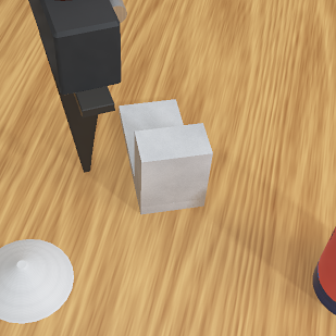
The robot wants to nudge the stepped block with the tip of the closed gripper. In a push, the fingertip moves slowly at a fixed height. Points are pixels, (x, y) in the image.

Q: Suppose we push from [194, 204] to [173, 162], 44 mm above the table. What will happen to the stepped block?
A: It slides along with almost no turn.
